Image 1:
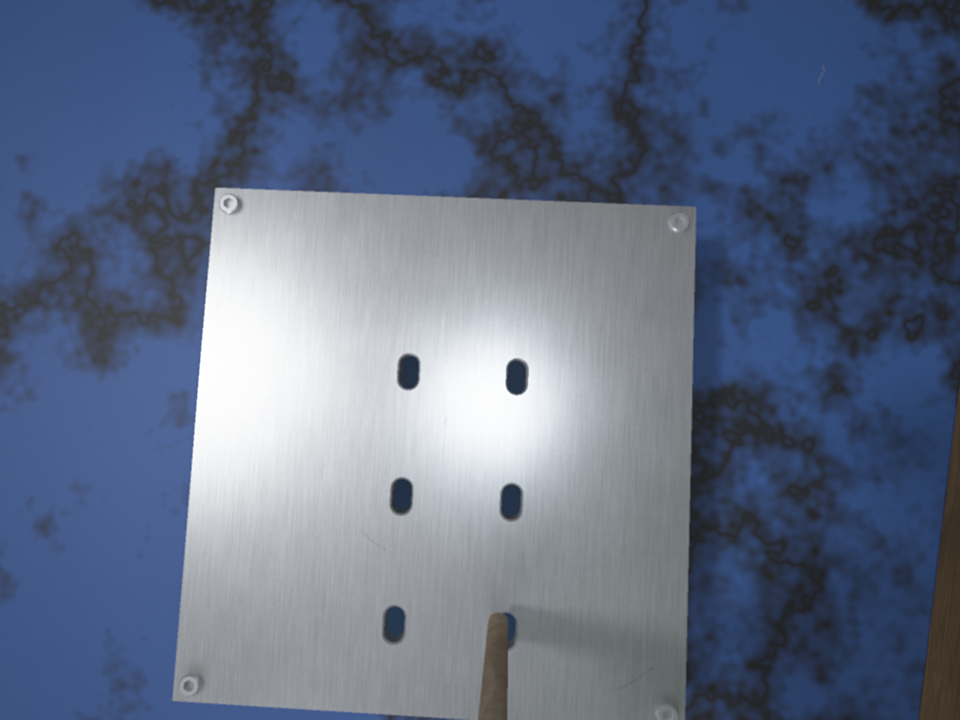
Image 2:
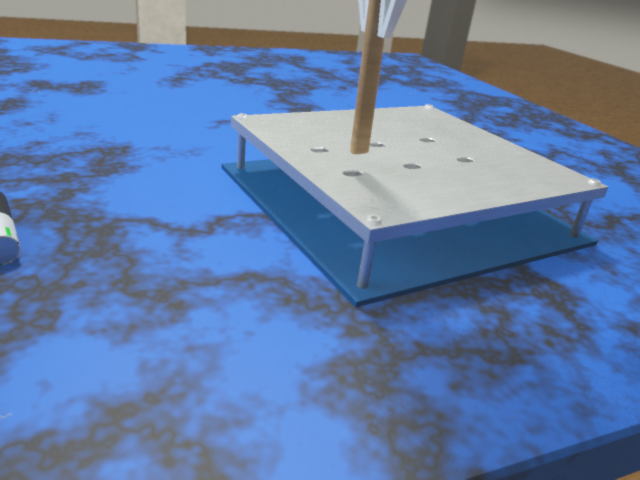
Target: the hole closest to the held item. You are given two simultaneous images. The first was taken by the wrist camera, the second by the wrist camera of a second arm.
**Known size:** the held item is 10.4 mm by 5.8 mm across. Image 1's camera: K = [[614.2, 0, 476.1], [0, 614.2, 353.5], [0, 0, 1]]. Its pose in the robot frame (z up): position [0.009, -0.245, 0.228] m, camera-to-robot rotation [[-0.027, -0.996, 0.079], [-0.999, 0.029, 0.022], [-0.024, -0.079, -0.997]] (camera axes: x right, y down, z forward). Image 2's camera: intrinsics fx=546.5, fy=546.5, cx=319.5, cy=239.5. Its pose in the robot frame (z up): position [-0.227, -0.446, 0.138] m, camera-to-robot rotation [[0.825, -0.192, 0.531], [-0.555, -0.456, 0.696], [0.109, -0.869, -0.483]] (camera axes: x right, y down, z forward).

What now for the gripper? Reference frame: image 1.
Turn the held item 3 degrees clockwise, as seen from its back end. Shift the held item 2.3 mm right and 4.0 mm away from the camera. Then slide it straight in.
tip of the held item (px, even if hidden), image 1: (498, 629)
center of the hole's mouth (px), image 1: (505, 631)
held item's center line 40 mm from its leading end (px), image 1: (494, 695)
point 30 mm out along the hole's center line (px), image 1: (508, 675)
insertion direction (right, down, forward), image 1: [0.02, 0.08, 1.00]
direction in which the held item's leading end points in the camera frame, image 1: [0.05, 0.08, 1.00]
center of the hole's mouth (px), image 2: (353, 173)
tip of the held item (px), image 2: (359, 152)
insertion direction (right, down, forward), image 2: [-0.11, 0.87, 0.48]
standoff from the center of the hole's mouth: 9.6 mm
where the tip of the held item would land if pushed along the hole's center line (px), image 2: (356, 170)
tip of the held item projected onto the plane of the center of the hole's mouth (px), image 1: (497, 618)
